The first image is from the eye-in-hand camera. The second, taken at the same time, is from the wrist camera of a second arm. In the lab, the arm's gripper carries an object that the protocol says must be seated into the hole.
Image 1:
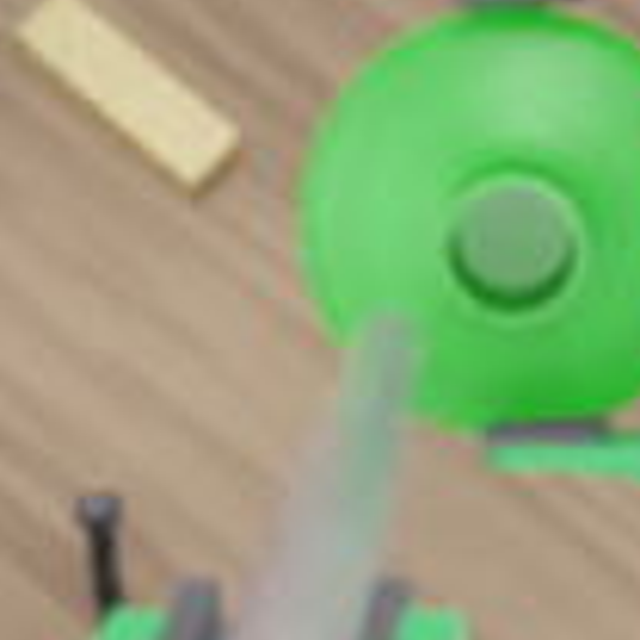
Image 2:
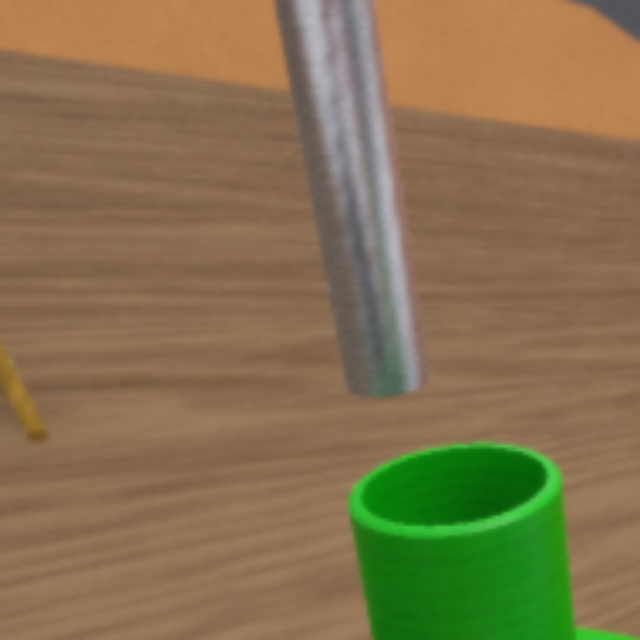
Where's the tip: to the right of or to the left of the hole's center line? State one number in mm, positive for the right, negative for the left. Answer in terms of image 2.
-5

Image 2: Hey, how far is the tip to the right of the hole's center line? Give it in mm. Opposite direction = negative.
-5

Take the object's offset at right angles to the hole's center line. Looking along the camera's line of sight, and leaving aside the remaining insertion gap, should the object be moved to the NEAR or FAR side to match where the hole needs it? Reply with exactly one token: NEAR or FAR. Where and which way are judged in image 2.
NEAR

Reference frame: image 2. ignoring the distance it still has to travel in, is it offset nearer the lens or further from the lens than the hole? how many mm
further from the lens, 19 mm

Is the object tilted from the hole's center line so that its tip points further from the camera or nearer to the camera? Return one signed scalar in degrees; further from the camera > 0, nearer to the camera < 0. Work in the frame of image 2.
2

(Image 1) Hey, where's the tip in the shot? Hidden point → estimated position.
(388, 339)

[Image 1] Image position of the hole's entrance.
(512, 250)

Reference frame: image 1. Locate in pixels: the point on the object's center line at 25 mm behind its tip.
(378, 372)

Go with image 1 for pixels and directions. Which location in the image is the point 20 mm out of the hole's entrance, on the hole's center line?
(511, 267)

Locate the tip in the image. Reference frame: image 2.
(388, 382)

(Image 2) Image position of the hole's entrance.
(456, 483)

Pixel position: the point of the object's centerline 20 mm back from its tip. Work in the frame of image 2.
(358, 201)

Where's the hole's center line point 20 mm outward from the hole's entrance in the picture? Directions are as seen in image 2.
(429, 281)

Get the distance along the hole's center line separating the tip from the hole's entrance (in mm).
5 mm

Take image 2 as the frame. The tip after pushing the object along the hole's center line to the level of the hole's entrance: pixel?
(394, 421)

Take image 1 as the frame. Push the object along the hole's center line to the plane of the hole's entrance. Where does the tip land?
(391, 334)

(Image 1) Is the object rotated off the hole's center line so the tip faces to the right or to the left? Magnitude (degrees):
Left, 2°

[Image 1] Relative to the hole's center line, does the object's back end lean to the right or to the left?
Right
